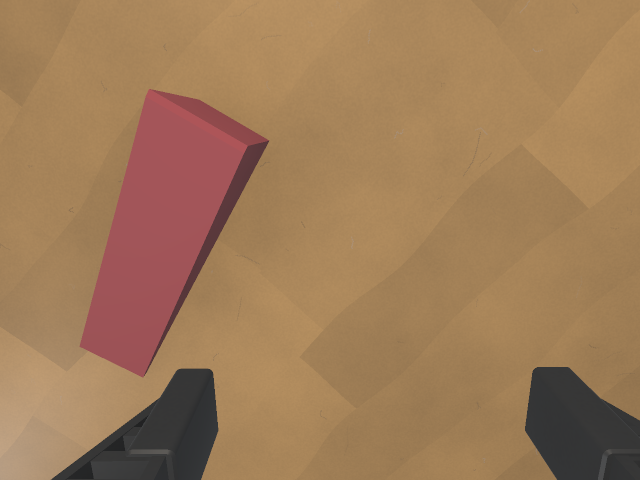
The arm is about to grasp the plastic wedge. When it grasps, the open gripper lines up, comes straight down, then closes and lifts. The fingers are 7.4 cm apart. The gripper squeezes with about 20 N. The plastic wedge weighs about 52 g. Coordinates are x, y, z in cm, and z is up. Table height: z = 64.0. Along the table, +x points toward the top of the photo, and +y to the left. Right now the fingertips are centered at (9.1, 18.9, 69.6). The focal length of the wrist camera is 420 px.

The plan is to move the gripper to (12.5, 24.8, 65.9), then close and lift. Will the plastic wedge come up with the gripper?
Yes.
